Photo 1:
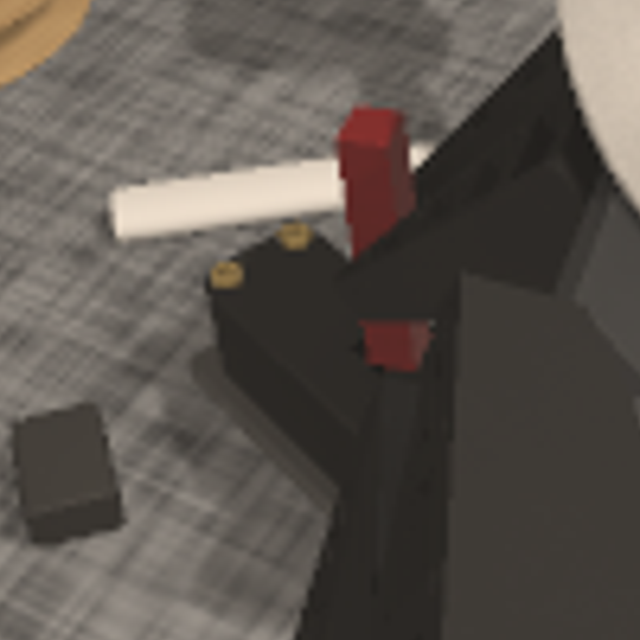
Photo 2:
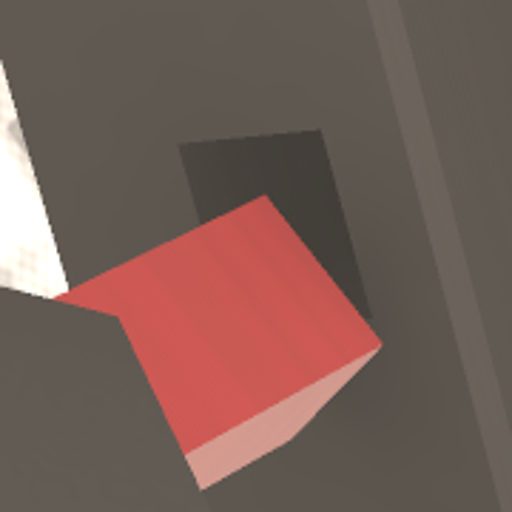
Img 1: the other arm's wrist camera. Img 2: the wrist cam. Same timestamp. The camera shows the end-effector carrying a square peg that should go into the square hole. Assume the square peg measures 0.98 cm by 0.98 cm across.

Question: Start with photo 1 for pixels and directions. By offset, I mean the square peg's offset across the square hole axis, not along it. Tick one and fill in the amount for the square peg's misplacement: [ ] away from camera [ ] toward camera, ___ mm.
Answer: Toward camera, 3.1 mm
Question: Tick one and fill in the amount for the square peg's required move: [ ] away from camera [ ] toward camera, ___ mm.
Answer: Away from camera, 3.1 mm
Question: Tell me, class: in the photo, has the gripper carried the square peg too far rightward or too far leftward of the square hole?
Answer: It has carried it too far rightward.
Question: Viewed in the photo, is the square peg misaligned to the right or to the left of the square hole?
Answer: Right
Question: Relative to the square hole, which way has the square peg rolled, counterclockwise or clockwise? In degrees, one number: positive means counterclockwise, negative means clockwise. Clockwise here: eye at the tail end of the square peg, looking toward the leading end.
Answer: 33
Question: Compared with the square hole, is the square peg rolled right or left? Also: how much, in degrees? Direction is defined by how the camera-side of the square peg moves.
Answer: Right, 33°
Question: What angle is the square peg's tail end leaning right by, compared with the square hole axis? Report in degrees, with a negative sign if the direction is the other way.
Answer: -1
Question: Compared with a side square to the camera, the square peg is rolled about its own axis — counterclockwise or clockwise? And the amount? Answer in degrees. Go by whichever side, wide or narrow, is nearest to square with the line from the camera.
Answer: Unclear from this view: probably between 43° clockwise and 1° clockwise. A closer look or another angle would help.
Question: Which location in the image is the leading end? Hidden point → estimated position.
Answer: (400, 352)
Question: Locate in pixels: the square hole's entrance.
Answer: (384, 348)
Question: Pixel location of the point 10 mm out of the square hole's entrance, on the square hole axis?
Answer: (381, 313)
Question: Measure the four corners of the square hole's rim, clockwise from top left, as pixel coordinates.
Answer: (349, 347), (389, 322), (420, 349), (380, 374)
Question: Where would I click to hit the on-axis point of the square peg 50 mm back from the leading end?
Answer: (374, 161)
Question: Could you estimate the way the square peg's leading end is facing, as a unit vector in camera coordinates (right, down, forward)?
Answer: [0.07, 0.70, 0.71]
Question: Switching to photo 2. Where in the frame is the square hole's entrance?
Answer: (272, 229)
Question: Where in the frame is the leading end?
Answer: (284, 315)
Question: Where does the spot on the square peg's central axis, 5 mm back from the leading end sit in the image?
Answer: (221, 349)
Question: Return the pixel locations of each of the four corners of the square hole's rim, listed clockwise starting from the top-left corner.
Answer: (177, 143), (321, 129), (372, 318), (227, 322)
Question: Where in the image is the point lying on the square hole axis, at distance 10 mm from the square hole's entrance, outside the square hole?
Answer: (145, 296)
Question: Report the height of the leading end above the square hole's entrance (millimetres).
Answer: 1.6 mm
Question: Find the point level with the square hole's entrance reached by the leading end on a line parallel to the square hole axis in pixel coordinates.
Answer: (304, 304)
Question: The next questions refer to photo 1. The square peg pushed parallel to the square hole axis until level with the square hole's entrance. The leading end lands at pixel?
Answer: (400, 357)
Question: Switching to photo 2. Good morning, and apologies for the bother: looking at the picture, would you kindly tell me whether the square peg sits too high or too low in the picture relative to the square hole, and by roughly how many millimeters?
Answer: Too low, by 4.3 mm
